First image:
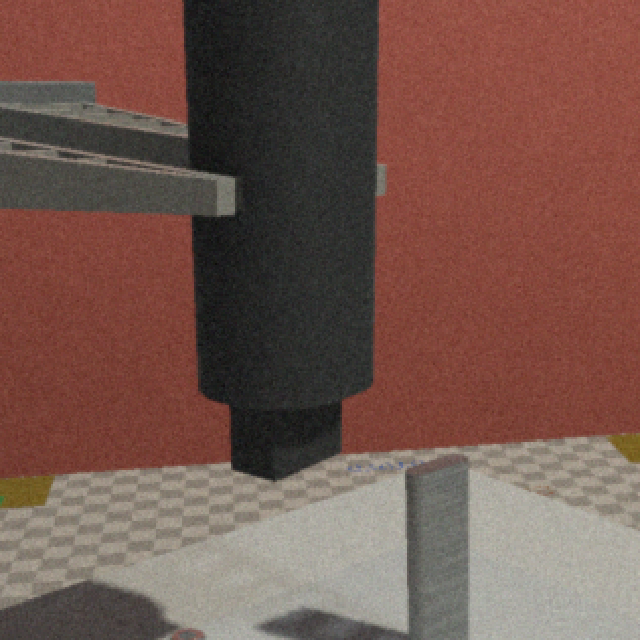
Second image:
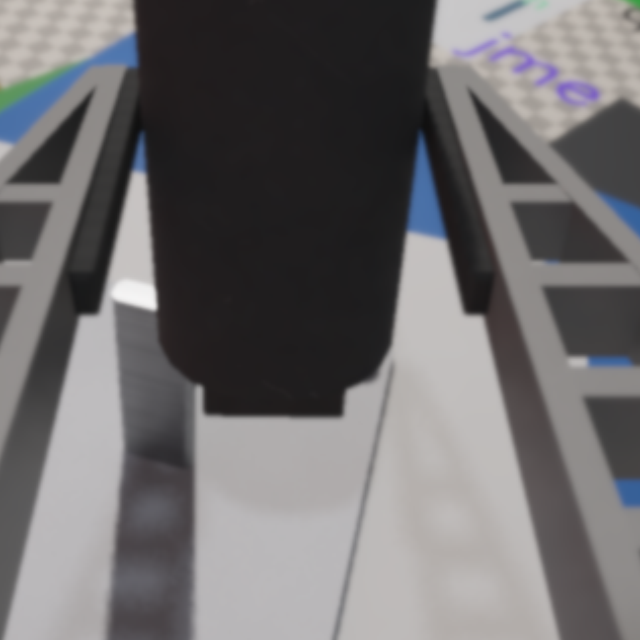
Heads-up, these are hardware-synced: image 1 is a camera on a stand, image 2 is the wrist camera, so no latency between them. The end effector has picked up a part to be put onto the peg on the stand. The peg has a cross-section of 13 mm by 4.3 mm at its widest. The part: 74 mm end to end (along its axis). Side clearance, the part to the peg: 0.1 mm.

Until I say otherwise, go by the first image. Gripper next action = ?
Swing the part's tail end 3° left, pivoting on its bottom. Roll it 15° clockwise, as seen from its tail end. Move the part 25.4 mm right and 4.0 mm away from the camera. Then slide it straight on.
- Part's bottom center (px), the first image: (287, 461)
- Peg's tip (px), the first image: (437, 464)
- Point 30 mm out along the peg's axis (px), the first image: (436, 291)
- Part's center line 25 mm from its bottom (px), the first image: (285, 314)
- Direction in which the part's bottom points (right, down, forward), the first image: [-0.01, 0.93, 0.36]
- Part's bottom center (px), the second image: (273, 388)
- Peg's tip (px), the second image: (154, 298)
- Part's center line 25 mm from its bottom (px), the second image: (277, 248)
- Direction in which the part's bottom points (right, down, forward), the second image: [-0.02, 0.83, 0.56]
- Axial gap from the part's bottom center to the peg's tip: 2.9 mm
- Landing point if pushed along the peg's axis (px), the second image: (272, 402)
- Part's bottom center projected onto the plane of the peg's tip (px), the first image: (288, 477)
